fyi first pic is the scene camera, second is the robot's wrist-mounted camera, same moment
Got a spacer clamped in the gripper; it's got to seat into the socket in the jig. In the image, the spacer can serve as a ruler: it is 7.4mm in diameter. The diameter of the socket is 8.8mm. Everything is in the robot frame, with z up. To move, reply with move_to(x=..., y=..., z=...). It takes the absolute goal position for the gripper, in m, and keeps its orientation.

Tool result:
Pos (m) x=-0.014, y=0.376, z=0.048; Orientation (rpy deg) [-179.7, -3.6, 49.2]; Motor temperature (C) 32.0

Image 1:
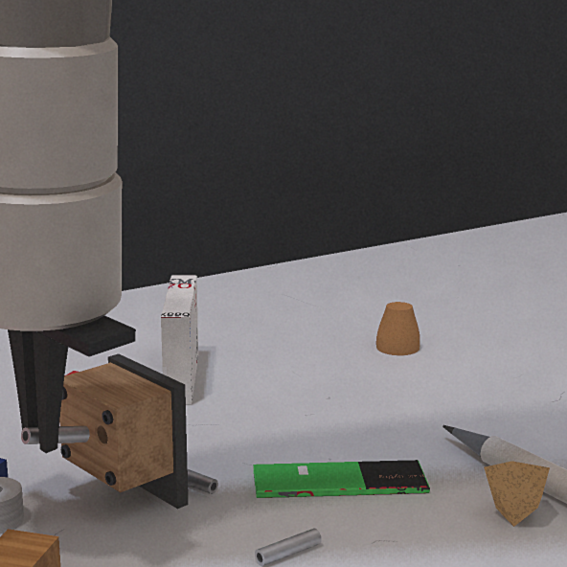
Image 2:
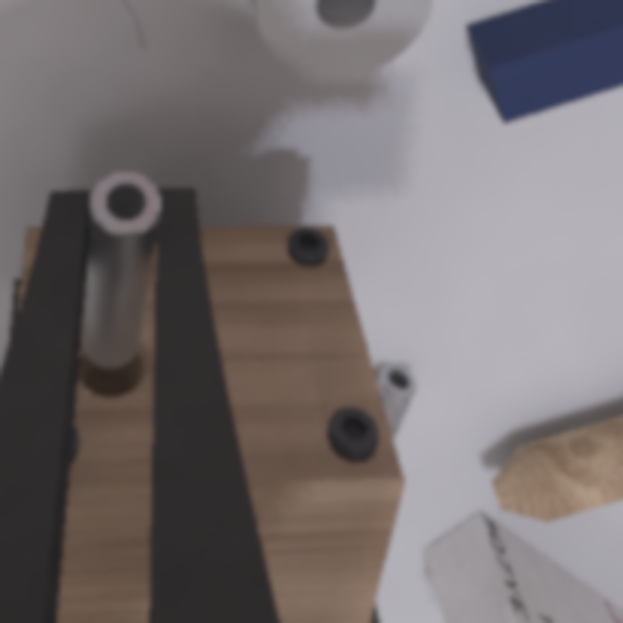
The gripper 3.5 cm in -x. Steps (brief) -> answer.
Now at x=-0.014, y=0.376, z=0.048
Move by x=-0.035, y=0.000, z=0.000
x: -0.014 - 0.035 = -0.049
y: 0.376 + 0.000 = 0.376
z: 0.048 + 0.000 = 0.048
Answer: move_to(x=-0.049, y=0.376, z=0.048)
